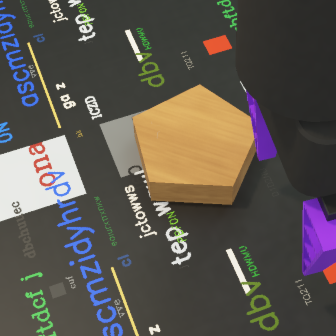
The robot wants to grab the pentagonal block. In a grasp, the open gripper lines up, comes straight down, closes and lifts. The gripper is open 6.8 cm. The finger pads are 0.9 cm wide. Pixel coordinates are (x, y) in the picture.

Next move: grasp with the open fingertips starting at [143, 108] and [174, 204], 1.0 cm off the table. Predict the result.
It's held firmly, and lifts cleanly.
